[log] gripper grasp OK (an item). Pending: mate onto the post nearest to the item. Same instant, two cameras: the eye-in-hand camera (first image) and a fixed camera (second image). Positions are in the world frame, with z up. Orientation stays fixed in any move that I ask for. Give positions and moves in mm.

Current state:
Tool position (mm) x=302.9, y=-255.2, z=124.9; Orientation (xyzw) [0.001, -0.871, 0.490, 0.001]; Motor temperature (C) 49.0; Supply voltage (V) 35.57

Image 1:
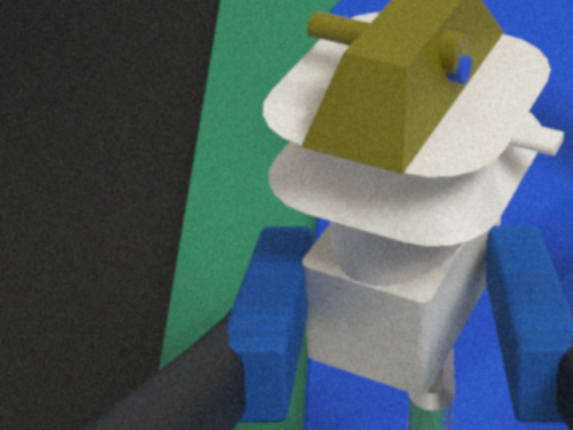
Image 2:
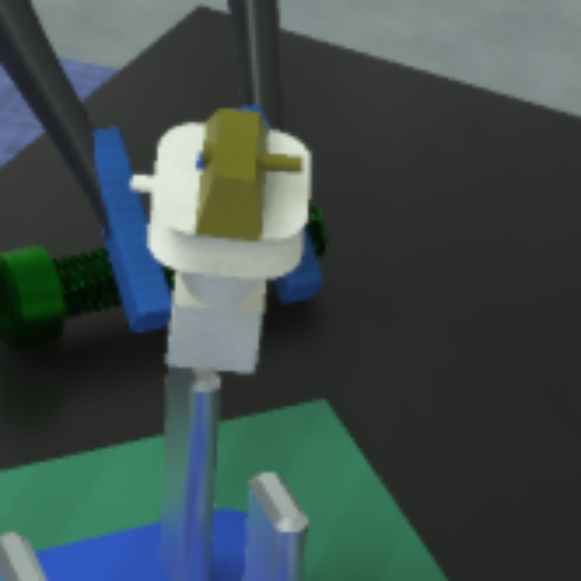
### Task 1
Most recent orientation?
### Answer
[0.001, -0.871, 0.490, 0.001]
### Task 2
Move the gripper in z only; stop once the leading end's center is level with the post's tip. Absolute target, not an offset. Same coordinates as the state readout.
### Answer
x=302.9, y=-255.2, z=115.3
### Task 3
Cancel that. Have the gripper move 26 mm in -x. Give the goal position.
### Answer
x=276.9, y=-255.2, z=124.9
